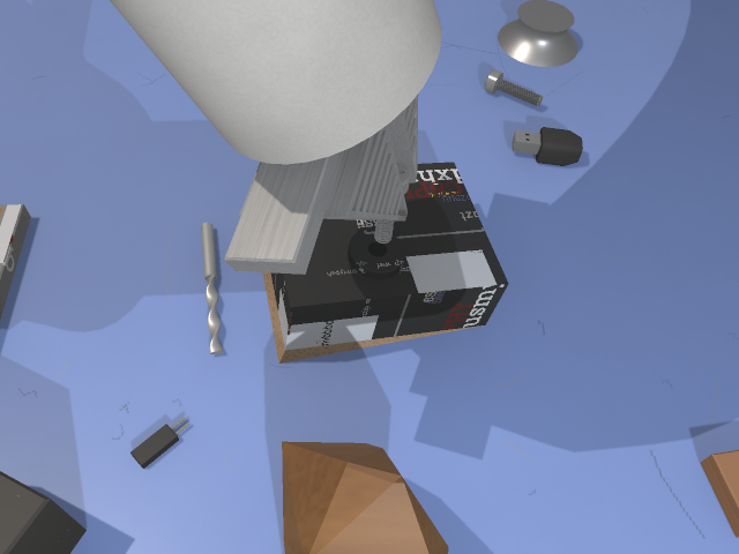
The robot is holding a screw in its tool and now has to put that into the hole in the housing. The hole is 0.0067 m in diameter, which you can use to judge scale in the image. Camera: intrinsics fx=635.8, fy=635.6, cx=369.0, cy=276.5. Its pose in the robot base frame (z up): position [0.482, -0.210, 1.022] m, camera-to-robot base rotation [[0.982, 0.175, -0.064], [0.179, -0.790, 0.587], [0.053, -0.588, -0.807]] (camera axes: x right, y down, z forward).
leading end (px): (383, 237)
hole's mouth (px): (377, 249)
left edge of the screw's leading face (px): (374, 235)
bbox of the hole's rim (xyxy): [368, 242, 387, 257]
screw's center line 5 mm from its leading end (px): (384, 227)
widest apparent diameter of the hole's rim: 19 px
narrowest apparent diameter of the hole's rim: 14 px
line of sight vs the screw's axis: 43°
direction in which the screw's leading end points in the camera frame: [-0.07, 0.62, 0.78]
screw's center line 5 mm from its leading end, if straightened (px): (385, 227)
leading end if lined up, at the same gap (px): (380, 236)
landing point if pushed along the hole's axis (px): (379, 250)
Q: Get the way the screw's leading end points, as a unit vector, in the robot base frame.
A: [-0.01, -0.05, -1.00]
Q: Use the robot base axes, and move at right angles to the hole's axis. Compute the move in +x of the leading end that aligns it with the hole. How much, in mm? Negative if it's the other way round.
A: -1
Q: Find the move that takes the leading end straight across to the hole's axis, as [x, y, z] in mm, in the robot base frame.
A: [-0.7, 0.0, 0.1]
